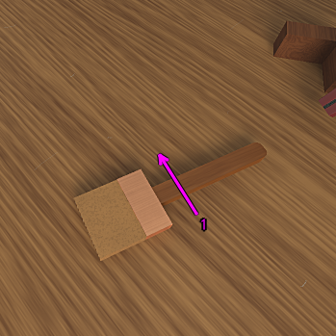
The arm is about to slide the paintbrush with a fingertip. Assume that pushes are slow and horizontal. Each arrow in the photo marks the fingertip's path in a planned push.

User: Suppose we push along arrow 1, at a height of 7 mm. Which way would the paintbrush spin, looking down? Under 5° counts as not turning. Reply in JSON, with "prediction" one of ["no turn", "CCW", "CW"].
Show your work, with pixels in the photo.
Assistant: The push goes from (196, 213) to (159, 155).
In the photo, it goes mostly up.
The center of mass is at (155, 197).
The push's line passes right of the center of mass.
Pushing up, right of the center of mass, turns it counterclockwise.
Answer: {"prediction": "CCW"}
